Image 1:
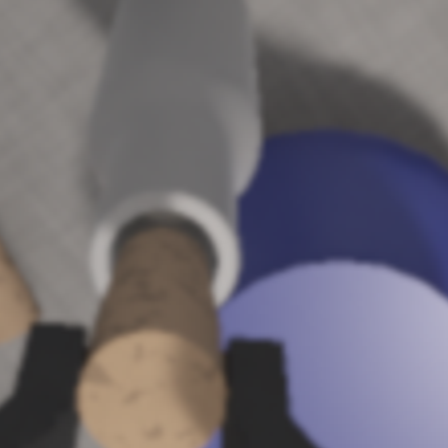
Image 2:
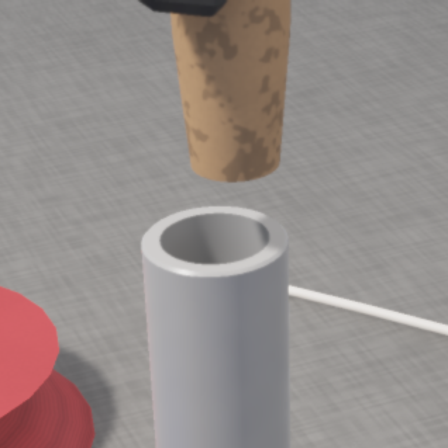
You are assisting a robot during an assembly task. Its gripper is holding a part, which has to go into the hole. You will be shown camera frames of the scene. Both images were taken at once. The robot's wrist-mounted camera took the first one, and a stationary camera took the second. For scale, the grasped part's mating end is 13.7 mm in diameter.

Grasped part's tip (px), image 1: (162, 272)
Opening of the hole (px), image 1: (163, 262)
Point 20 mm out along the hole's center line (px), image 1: (157, 329)
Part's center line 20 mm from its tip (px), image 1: (156, 344)
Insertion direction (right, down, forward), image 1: [0.03, -0.41, 0.91]
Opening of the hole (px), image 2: (214, 238)
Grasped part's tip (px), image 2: (235, 162)
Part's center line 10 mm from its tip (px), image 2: (232, 84)
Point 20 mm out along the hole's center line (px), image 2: (208, 88)
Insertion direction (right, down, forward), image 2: [0.04, 0.80, 0.60]
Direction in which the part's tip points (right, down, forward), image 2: [0.04, 0.80, 0.60]
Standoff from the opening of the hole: 10.8 mm
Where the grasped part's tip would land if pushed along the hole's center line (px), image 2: (237, 241)
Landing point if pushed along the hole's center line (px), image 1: (165, 238)
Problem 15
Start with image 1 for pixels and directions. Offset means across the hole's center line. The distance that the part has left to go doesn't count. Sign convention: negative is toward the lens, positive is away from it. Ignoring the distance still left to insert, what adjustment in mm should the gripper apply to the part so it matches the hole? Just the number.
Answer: 3.2
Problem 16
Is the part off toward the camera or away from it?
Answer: toward
